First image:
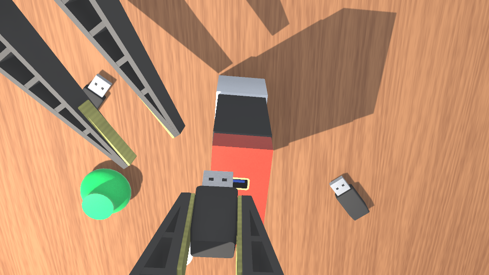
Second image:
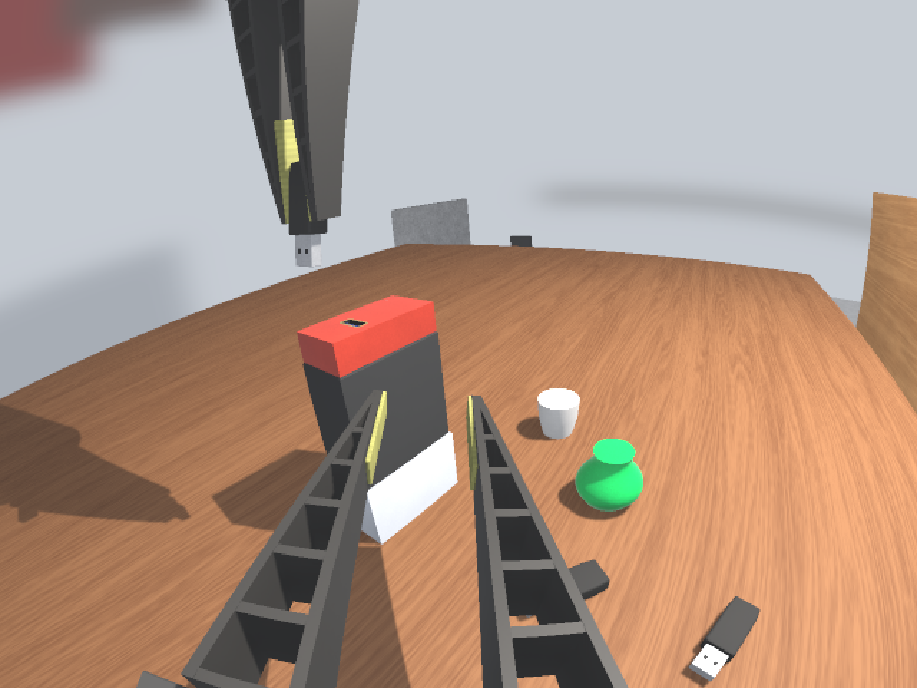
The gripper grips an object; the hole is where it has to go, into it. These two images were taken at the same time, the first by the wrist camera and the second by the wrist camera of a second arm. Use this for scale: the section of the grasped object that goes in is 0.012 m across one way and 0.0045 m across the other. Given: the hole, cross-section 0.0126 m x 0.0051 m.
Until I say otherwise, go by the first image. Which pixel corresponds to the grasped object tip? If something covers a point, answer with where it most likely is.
[218, 174]
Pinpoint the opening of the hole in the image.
[235, 183]
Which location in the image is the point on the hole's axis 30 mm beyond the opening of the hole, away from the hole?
[234, 218]
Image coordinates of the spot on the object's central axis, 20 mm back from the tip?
[215, 208]
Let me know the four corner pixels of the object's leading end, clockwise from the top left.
[203, 169], [233, 171], [232, 179], [203, 178]
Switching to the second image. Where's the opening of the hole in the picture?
[353, 323]
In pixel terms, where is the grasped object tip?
[308, 266]
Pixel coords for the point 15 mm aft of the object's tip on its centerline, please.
[307, 226]
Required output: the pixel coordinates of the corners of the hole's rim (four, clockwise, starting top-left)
[340, 322], [349, 319], [366, 323], [357, 327]
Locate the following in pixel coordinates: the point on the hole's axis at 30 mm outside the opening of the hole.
[342, 256]
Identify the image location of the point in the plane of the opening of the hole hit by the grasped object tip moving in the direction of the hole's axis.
[322, 343]
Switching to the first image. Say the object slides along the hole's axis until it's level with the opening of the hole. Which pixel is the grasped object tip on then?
[221, 142]
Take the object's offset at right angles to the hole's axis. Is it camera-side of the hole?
Yes.
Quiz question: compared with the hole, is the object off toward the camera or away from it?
Toward it
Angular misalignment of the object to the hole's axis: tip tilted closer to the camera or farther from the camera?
Closer
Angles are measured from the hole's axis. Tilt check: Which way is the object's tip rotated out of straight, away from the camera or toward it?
The tip is rotated 9° toward the camera.
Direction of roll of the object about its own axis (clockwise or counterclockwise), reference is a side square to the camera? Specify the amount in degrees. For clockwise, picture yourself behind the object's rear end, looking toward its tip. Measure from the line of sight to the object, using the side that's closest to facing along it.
2° counterclockwise
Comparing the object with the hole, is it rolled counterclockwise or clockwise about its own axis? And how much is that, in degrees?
1° counterclockwise
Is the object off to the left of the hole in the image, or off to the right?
It's off to the left.
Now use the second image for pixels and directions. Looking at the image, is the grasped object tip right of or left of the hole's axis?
Left
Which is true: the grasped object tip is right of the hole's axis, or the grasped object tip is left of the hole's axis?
Left
